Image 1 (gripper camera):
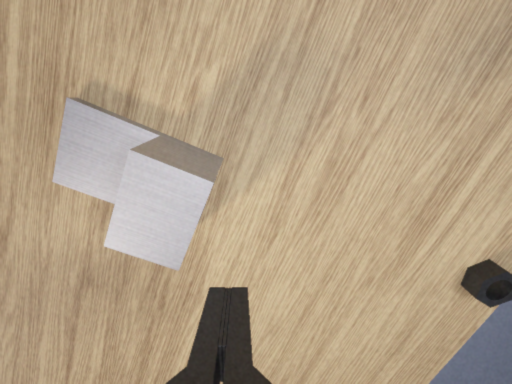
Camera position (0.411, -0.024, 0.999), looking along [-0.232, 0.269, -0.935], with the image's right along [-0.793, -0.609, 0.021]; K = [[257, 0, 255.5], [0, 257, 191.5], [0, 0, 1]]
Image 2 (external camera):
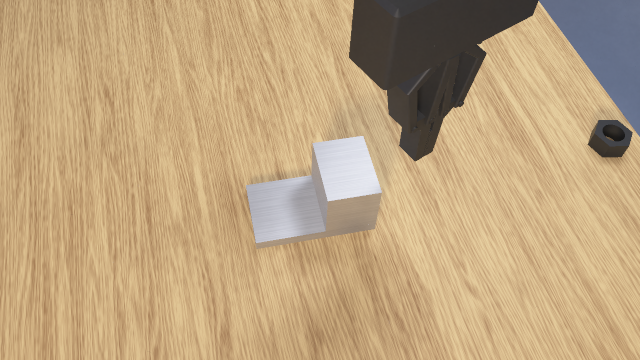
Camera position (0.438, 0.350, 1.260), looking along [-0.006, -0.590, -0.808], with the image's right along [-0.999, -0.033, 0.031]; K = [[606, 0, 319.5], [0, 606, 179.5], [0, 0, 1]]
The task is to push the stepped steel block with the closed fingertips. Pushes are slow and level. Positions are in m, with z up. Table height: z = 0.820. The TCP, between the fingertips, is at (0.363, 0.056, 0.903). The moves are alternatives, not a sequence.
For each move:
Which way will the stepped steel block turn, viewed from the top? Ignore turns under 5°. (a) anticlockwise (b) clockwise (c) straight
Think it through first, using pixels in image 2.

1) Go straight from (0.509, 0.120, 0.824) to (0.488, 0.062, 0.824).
Center of mass: (332, 191)
Path: (224, 263) to (257, 205)
Looking along the push, its line passes 0.058 m left of the center of mass.
Pushing on the left turns it clockwise.
Answer: b

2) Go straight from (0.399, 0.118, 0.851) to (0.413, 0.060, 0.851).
Center of mass: (332, 191)
Path: (364, 251) to (346, 189)
Looking along the push, its line passes 0.010 m right of the center of mass.
Pushing on the right turns it counterclockwise.
Answer: a

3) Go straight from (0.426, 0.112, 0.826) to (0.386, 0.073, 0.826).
Center of mass: (332, 191)
Path: (327, 258) to (376, 220)
Looking along the push, its line passes 0.038 m right of the center of mass.
Pushing on the right turns it counterclockwise.
Answer: a

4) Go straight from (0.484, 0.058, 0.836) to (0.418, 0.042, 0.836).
Center of mass: (332, 191)
Path: (261, 194) to (338, 182)
Looking along the push, its line passes 0.014 m left of the center of mass.
Pushing on the left turns it clockwise.
Answer: b

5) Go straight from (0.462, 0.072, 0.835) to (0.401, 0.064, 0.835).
Center of mass: (332, 191)
Path: (286, 209) to (358, 204)
Looking along the push, its line passes 0.009 m right of the center of mass.
Pushing on the right turns it counterclockwise.
Answer: a

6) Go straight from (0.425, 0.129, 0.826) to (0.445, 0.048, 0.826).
Center of mass: (332, 191)
Path: (327, 277) to (307, 192)
Looking along the push, its line passes 0.019 m left of the center of mass.
Pushing on the left turns it clockwise.
Answer: b
